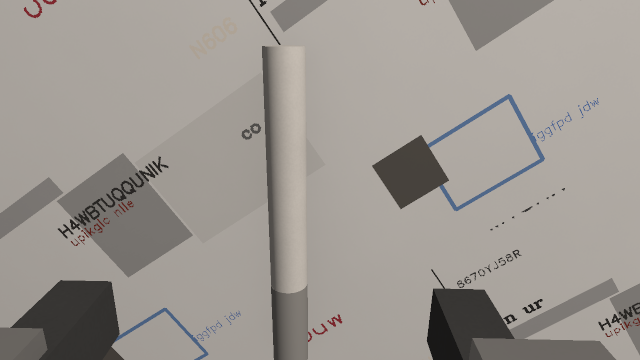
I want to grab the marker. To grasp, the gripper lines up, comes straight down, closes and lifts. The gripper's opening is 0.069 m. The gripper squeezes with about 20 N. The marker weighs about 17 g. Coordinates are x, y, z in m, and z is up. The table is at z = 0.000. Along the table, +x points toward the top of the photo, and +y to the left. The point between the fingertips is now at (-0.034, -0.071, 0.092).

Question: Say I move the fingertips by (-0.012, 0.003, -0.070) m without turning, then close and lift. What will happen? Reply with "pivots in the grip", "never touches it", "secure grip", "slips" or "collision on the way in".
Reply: never touches it
